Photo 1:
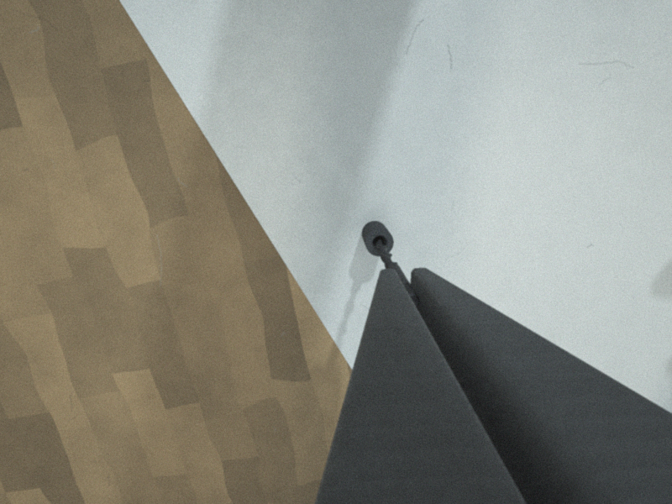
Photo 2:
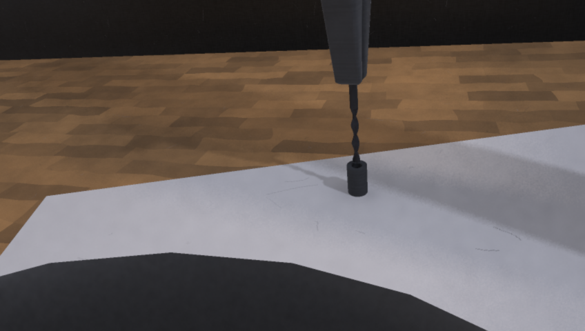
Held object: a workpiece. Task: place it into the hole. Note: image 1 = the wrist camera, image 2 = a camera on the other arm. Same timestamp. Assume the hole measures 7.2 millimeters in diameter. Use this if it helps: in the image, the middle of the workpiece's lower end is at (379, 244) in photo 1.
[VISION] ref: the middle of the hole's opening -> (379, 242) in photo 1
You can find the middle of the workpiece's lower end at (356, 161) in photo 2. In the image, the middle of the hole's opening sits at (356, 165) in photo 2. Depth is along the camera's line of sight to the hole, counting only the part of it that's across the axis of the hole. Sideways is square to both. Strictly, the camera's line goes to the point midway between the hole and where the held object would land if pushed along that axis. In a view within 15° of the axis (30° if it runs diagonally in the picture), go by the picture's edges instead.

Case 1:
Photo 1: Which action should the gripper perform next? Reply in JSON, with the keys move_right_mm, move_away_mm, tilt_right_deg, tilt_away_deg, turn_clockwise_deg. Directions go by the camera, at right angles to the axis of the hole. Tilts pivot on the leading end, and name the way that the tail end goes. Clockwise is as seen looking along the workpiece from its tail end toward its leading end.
{"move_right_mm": 0.3, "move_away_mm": -0.1, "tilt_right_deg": 0, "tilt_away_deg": 0, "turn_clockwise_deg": 0}

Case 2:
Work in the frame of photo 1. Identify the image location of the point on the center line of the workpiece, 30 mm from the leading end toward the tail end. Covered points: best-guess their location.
(389, 261)

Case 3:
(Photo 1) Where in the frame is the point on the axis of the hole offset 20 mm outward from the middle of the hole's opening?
(385, 253)

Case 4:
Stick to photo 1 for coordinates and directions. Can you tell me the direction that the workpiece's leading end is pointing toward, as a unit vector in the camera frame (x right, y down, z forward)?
[-0.02, -0.26, 0.97]

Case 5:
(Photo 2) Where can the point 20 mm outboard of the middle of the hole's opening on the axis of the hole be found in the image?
(355, 140)

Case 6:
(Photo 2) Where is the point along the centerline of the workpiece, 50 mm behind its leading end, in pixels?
(353, 95)

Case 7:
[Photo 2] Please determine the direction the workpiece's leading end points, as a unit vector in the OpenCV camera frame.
[0.11, 0.86, 0.50]

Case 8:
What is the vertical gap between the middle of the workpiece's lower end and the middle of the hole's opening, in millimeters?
3 mm

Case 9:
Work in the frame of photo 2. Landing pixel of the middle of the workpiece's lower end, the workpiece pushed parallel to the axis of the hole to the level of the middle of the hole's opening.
(356, 164)

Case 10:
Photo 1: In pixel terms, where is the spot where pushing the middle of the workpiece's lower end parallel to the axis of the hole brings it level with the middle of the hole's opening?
(379, 243)
